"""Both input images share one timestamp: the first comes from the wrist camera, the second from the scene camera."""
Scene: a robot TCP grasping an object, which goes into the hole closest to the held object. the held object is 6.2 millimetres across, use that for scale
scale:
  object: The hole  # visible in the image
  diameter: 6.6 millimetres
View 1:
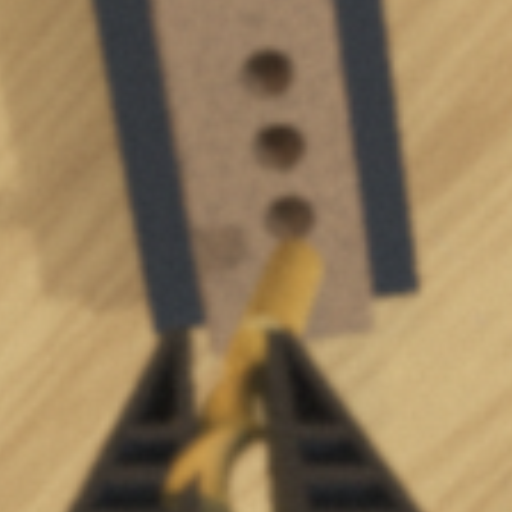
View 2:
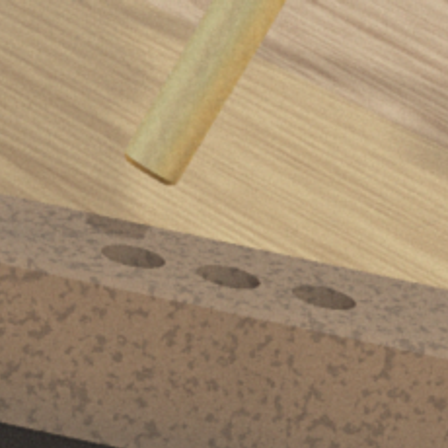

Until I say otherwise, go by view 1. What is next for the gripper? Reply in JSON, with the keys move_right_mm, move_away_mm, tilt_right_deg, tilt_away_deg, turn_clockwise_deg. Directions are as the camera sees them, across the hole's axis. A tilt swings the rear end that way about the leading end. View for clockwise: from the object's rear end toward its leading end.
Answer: {"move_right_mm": 0.4, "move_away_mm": -0.2, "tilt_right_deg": 11, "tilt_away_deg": 20, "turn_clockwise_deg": 0}
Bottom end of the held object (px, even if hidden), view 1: (295, 264)
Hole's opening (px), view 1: (289, 218)
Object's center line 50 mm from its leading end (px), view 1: (222, 451)
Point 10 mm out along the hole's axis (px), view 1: (300, 270)
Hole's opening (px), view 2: (133, 256)
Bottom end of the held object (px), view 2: (147, 173)
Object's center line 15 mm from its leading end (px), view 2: (227, 37)
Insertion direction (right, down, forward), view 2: [-0.18, 0.85, 0.49]
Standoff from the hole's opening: 9 mm
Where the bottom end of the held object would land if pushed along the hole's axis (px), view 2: (131, 254)
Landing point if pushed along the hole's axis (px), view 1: (286, 221)
